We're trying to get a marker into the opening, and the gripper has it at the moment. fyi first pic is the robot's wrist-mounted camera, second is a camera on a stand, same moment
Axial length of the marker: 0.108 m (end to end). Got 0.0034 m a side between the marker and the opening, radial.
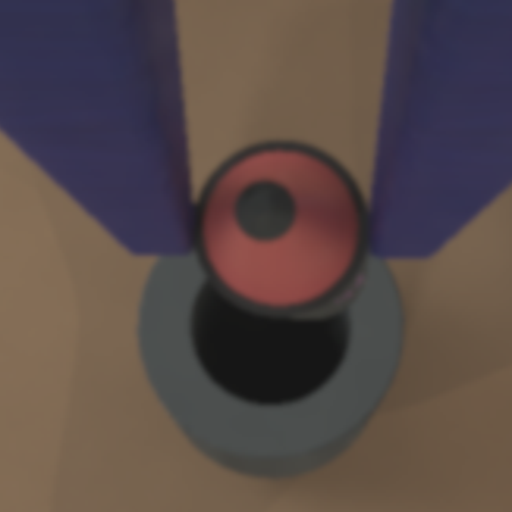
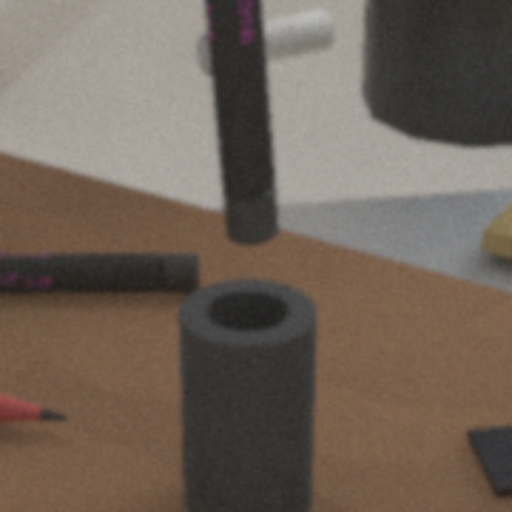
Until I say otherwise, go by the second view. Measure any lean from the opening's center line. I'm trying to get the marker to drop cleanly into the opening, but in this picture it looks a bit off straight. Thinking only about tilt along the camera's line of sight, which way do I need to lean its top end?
Toward the camera
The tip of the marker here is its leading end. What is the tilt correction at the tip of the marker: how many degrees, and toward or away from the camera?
5° away from the camera
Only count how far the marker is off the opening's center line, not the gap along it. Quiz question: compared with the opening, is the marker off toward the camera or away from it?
Toward it
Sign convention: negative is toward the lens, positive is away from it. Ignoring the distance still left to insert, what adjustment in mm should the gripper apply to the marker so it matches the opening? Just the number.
6
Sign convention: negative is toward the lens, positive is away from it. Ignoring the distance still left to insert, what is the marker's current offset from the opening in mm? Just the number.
-6
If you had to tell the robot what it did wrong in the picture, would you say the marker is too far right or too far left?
I'd say it's too far right.
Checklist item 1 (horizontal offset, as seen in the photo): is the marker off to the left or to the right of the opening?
Right
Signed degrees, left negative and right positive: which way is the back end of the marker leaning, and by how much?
-5°
